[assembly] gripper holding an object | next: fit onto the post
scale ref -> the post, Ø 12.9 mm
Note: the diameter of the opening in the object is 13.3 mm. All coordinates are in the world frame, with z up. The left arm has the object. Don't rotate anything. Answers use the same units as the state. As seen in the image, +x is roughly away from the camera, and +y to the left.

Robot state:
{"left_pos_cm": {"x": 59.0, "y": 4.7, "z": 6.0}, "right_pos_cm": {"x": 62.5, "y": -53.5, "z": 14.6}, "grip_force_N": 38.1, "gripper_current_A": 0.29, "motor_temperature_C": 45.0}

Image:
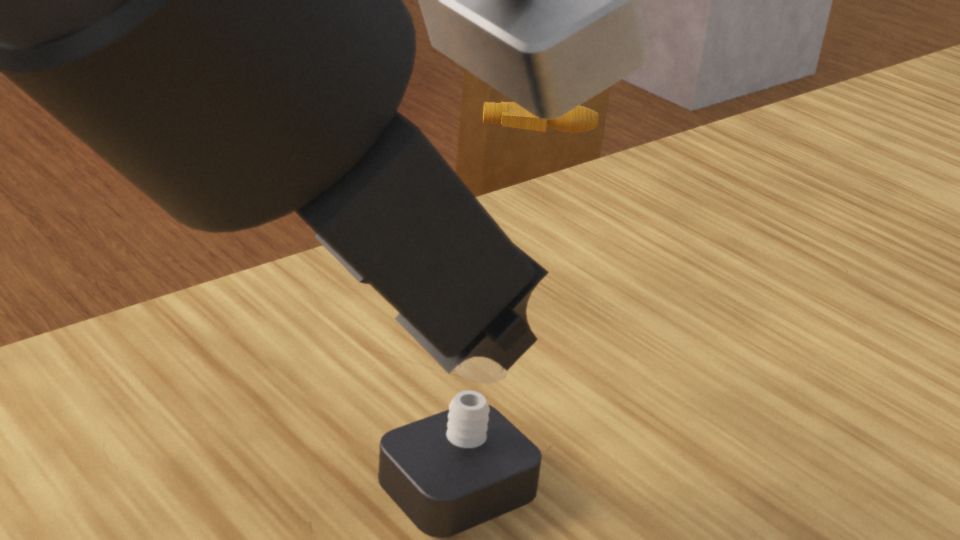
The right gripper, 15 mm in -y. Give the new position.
{"x": 62.5, "y": -55.0, "z": 14.6}

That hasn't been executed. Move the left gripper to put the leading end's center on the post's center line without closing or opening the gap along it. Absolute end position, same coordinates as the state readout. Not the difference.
{"x": 59.6, "y": 4.9, "z": 6.0}
